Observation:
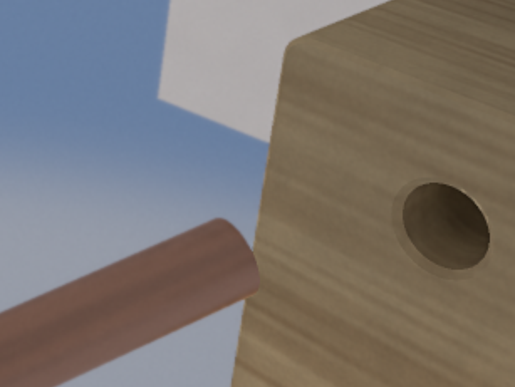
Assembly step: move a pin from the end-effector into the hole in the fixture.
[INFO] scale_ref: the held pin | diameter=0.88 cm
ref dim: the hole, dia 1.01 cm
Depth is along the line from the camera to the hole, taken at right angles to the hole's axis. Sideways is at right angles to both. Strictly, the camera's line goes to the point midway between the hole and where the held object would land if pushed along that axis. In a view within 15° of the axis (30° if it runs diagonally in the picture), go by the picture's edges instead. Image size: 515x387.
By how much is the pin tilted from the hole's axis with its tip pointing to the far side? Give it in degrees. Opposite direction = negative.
-20

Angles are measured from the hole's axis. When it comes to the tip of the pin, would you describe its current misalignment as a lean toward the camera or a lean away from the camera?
Toward
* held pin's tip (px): (233, 256)
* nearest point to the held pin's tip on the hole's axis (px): (331, 300)
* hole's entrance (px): (441, 228)

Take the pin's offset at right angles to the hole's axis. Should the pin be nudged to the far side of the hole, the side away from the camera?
No

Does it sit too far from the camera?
Yes.
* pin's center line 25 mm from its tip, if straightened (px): (77, 344)
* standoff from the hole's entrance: 23 mm
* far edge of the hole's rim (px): (409, 246)
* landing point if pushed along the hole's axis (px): (346, 192)
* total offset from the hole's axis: 12 mm
